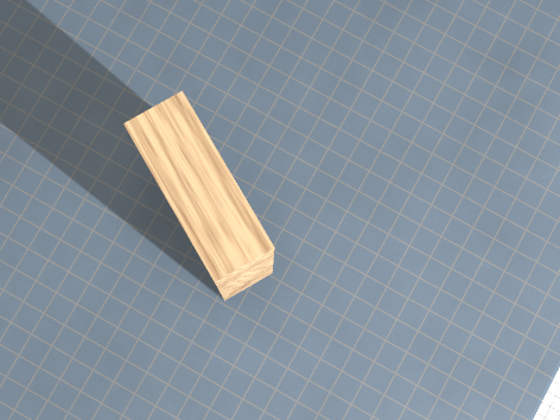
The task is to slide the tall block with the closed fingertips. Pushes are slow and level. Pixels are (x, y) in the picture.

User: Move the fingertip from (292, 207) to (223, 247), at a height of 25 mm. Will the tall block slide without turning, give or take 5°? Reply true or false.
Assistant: false
